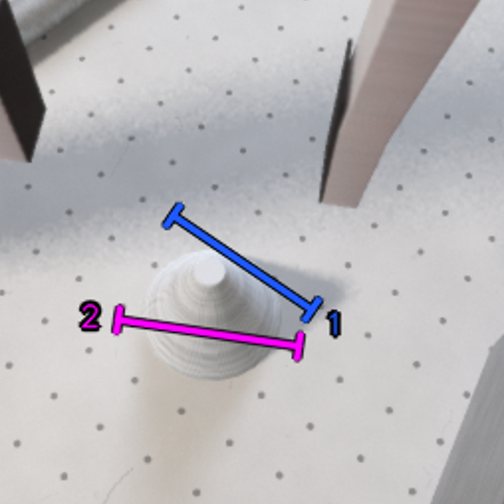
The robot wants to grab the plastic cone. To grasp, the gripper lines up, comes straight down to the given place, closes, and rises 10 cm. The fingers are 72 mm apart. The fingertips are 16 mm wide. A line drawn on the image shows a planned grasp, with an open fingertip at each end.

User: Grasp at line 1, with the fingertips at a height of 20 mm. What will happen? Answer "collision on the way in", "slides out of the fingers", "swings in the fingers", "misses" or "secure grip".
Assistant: slides out of the fingers
